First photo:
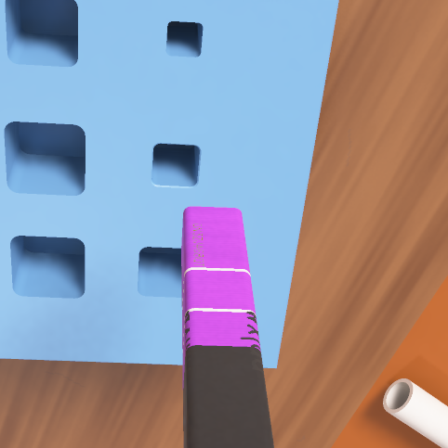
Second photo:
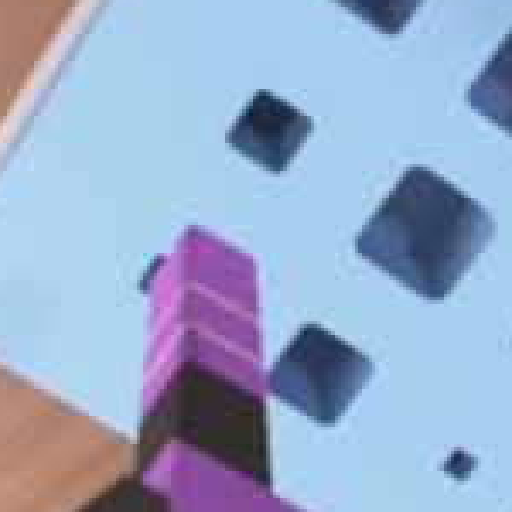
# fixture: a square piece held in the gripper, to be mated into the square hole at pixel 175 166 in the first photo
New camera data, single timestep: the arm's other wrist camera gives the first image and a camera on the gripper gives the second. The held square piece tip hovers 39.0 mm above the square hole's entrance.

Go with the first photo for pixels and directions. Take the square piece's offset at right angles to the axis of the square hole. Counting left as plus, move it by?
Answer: 5 mm
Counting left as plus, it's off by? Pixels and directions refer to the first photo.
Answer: -5 mm
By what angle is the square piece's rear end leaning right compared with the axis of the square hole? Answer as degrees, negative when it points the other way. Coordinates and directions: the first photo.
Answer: -0.9
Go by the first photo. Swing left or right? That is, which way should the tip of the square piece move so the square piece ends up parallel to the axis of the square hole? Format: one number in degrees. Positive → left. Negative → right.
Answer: 0.9
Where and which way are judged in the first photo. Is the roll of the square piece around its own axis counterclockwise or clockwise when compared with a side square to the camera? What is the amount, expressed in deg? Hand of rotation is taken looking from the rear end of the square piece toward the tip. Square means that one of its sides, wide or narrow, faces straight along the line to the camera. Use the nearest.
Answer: clockwise, 7.1°
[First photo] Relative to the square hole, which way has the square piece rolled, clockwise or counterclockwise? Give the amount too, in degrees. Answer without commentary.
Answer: counterclockwise, 1.3°
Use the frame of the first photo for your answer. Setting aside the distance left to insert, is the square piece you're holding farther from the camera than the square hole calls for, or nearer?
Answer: Nearer
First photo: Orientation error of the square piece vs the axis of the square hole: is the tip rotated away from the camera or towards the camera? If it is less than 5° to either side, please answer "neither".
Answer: neither
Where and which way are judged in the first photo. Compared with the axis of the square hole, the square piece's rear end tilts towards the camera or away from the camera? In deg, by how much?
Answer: towards, 1.0°
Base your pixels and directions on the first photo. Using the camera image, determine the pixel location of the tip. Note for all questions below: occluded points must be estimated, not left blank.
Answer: (211,231)
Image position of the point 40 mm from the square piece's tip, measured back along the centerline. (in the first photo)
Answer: (224,412)
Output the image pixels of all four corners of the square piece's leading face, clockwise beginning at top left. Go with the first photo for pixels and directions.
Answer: (183,204), (242,206), (237,256), (180,255)
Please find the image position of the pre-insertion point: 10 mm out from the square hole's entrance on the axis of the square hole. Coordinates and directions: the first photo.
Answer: (176,190)
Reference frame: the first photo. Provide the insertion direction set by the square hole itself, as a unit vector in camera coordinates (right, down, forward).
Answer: [-0.02, -0.55, 0.83]
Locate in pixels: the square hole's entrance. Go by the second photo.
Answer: (270,131)
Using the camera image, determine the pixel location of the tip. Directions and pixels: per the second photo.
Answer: (203,272)
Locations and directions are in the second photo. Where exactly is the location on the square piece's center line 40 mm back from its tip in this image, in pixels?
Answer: (201,454)
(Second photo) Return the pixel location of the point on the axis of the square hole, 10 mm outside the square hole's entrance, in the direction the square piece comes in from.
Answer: (273,152)
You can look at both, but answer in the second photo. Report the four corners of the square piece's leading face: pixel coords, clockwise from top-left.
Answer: (190,218), (260,260), (216,323), (147,284)
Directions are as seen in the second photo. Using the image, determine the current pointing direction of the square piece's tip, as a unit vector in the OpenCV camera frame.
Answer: [0.06, -0.56, 0.83]
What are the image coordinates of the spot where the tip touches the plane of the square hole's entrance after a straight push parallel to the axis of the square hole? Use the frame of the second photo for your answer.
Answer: (206,168)
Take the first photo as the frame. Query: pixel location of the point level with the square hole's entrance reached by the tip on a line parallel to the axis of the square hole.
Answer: (200,125)
